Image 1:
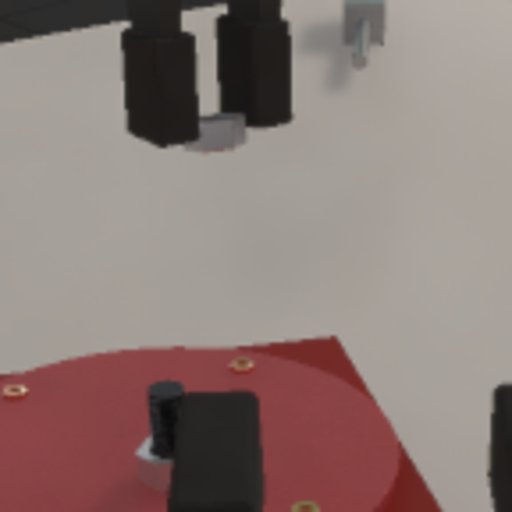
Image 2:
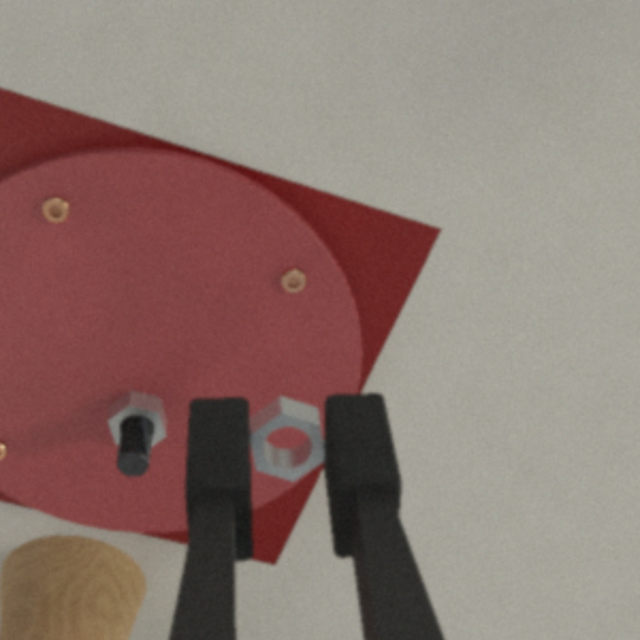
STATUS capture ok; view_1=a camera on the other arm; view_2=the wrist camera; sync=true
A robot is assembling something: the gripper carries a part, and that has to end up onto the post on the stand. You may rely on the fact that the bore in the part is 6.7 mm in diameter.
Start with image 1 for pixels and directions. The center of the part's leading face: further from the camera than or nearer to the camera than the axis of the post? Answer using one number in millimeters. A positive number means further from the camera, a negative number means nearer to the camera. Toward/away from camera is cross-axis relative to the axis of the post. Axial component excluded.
36.9

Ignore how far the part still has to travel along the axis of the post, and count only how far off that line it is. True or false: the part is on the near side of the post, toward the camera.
False

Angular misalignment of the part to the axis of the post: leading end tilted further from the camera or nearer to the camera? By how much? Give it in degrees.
6° nearer

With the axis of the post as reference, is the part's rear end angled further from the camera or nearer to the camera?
Further
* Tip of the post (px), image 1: (165, 388)
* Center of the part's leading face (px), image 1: (215, 147)
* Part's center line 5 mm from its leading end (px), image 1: (212, 118)
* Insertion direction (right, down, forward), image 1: [0.01, 0.89, 0.45]
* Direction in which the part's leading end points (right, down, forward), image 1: [0.08, 0.93, 0.36]
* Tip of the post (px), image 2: (132, 465)
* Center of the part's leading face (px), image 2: (286, 429)
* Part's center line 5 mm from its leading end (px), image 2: (287, 447)
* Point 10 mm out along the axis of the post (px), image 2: (128, 502)
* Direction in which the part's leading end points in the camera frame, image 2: [-0.02, -0.49, 0.87]
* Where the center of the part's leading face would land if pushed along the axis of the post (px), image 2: (278, 326)
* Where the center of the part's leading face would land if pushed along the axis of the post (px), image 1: (222, 294)
